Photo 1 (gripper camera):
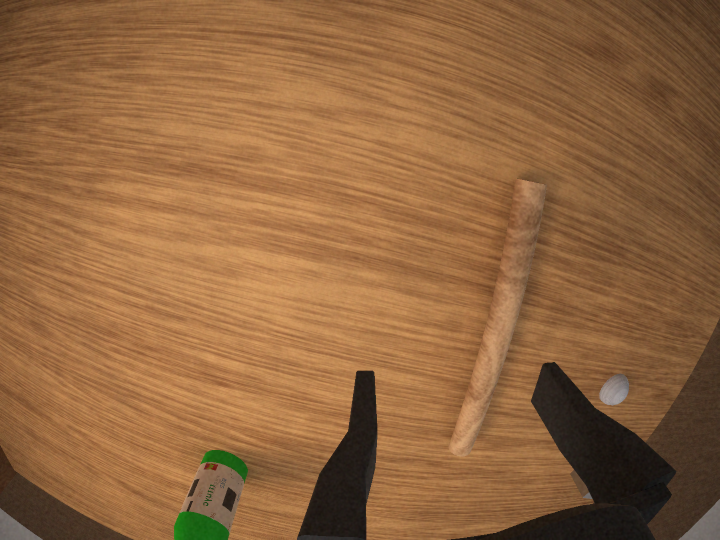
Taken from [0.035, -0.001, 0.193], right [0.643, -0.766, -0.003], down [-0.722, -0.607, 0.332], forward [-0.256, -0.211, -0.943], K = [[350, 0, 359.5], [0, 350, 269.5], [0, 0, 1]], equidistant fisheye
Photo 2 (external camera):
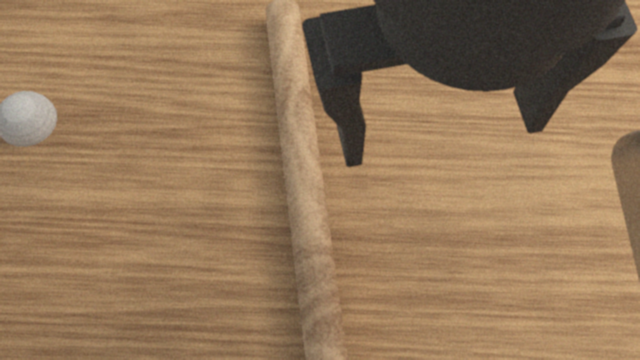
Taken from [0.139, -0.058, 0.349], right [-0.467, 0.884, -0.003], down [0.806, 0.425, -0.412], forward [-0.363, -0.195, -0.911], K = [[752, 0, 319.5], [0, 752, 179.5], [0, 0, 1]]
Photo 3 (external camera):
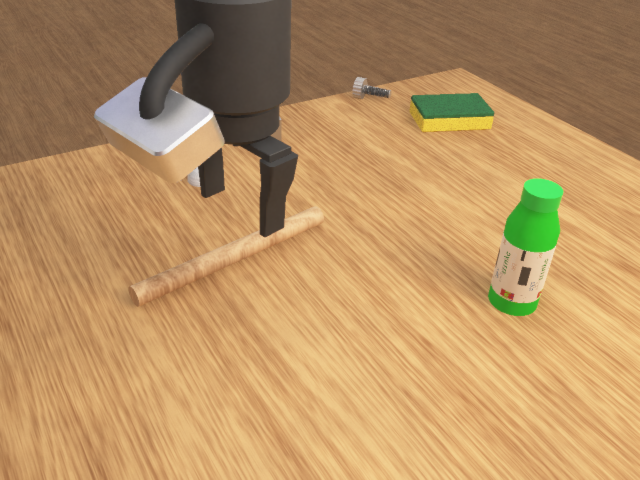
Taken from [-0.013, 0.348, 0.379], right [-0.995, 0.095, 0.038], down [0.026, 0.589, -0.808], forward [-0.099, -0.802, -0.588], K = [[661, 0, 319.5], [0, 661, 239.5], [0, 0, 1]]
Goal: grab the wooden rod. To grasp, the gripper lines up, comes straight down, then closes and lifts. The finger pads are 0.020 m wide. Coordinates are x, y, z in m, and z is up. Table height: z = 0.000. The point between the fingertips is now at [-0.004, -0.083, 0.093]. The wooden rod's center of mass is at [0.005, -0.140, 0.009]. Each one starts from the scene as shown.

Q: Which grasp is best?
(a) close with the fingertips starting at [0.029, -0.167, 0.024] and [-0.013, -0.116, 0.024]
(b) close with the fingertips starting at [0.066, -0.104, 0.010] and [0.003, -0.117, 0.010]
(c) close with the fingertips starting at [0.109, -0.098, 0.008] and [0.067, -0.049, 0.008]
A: (c)

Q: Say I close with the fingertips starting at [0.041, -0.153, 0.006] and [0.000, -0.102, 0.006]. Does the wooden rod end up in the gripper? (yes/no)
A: yes

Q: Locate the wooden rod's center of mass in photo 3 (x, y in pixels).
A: [234, 252]
